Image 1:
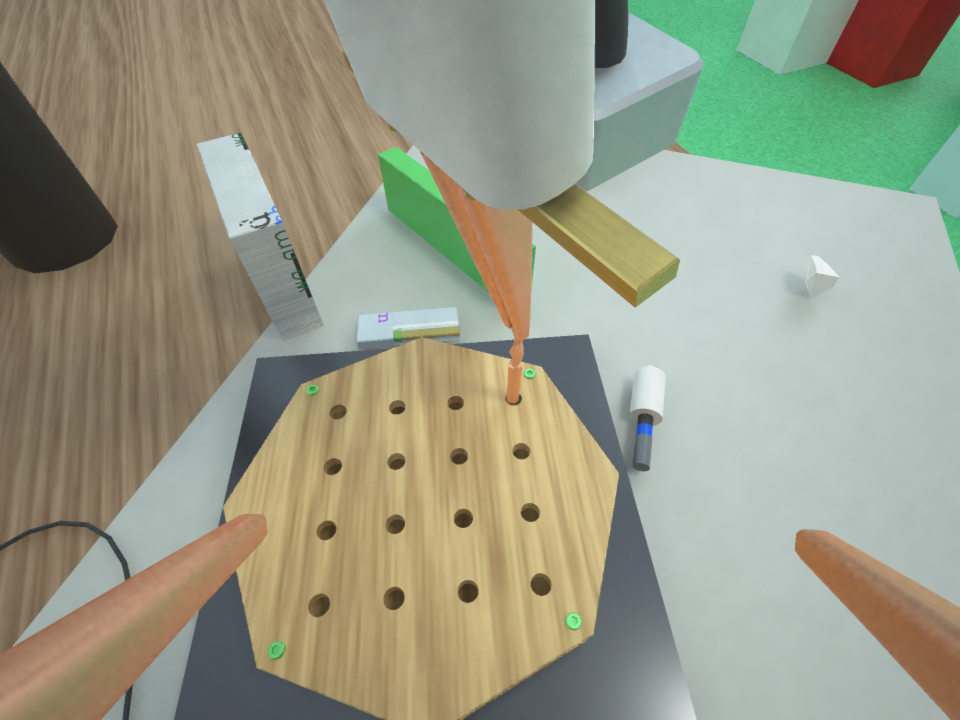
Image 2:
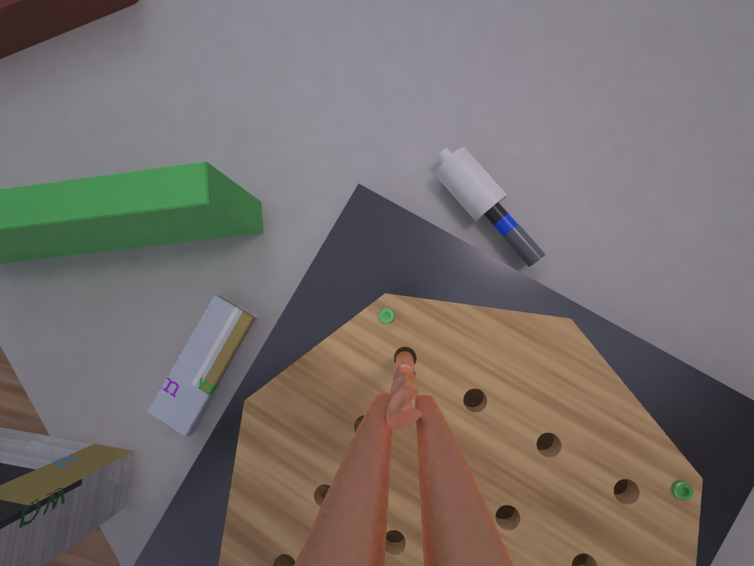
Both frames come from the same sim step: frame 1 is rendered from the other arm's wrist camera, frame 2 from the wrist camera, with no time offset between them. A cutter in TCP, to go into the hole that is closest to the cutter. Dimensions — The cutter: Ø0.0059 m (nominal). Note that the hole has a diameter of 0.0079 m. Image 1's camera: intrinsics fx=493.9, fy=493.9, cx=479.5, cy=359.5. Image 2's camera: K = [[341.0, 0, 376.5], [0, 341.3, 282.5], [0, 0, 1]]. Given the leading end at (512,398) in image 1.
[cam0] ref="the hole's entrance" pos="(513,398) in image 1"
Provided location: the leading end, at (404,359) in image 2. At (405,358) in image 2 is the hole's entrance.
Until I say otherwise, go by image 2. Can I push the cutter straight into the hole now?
Yes. It's lined up and straight, so push it straight in.
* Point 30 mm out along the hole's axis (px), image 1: (516,360)
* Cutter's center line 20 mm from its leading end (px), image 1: (514,374)
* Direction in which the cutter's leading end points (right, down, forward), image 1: [0.01, 0.60, 0.80]
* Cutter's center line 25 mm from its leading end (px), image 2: (404,373)
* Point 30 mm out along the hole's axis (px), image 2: (405,375)
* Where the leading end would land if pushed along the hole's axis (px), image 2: (404,359)
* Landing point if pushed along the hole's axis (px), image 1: (512,398)
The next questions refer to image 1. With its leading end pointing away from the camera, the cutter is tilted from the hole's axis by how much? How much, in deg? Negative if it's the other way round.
0
